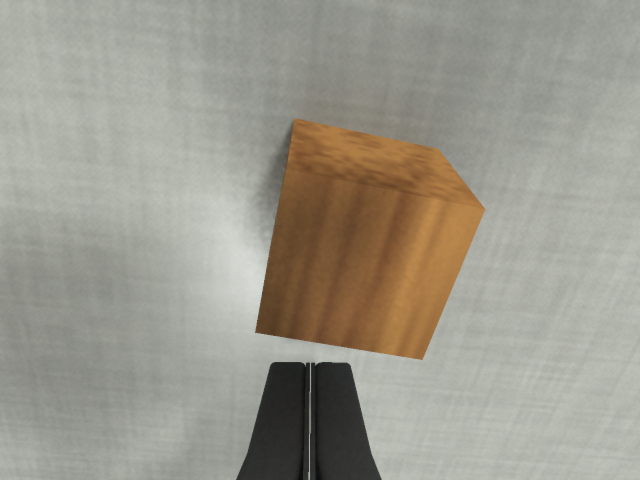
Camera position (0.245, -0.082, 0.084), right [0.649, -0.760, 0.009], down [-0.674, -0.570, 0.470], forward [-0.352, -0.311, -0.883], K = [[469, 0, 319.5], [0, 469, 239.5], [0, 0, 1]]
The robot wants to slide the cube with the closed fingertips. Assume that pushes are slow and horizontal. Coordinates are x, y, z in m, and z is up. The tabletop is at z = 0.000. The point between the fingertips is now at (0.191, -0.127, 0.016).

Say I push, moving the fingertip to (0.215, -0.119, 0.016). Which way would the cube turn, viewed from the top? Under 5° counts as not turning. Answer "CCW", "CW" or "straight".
CCW

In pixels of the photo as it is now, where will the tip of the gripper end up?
(364, 295)

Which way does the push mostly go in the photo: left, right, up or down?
up

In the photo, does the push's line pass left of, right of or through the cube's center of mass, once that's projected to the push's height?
Right of it

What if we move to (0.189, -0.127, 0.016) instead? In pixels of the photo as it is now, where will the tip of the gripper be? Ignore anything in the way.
(303, 398)
